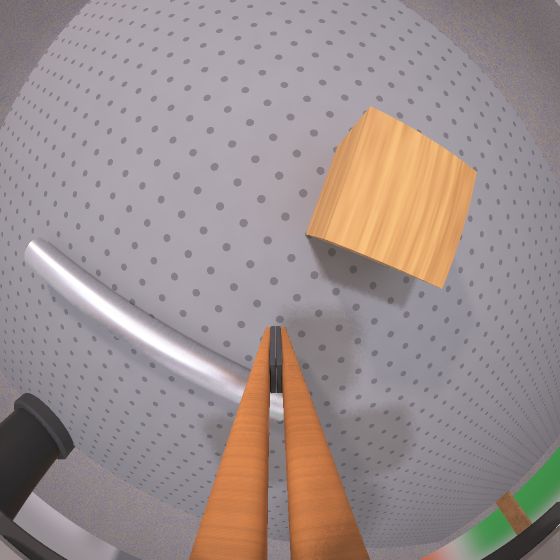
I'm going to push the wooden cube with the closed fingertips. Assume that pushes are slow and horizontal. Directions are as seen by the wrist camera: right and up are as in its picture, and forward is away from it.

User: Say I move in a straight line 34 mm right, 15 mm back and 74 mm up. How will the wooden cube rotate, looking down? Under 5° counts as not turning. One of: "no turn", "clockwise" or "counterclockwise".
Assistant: clockwise

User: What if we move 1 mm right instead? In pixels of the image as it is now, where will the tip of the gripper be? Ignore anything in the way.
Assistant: [277, 338]

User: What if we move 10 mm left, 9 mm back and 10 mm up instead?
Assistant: [256, 322]
